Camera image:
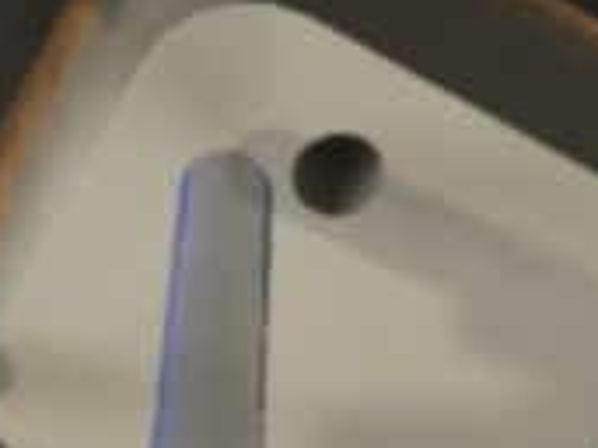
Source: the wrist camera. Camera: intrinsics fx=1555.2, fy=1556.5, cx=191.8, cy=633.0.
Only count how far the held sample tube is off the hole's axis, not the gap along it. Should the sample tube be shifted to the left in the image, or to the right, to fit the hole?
It should be shifted to the right.
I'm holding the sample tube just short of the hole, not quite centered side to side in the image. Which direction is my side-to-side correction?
Rightward.
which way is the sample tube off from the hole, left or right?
left
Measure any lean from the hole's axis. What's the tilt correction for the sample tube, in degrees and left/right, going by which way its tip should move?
3° left
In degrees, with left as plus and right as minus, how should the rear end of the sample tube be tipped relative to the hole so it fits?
-3°
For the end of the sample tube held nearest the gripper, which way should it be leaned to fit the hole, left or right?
right
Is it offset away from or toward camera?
Toward
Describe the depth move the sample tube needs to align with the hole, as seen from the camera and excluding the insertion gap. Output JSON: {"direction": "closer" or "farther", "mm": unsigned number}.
{"direction": "farther", "mm": 5}
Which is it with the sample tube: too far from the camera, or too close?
Too close to the camera, 5 mm.
